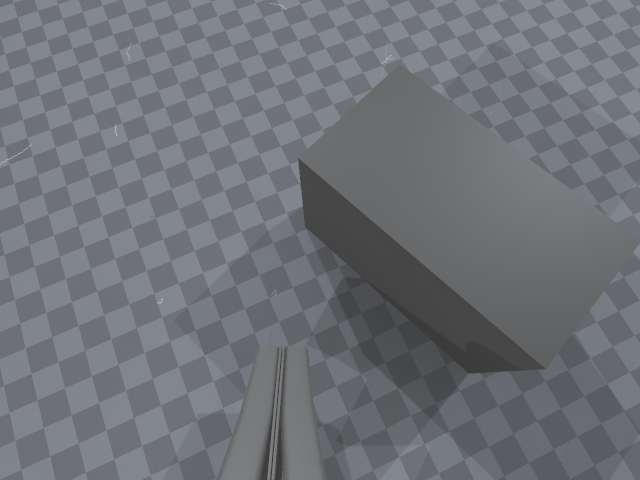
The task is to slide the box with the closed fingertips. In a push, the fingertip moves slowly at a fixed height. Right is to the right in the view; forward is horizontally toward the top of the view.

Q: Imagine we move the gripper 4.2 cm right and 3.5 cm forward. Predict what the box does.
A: It slides along with almost no turn.

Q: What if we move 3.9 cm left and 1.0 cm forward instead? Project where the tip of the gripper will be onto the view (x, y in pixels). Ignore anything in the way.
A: [143, 330]

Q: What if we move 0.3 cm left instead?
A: [272, 365]

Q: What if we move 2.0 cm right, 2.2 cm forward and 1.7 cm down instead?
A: [350, 298]
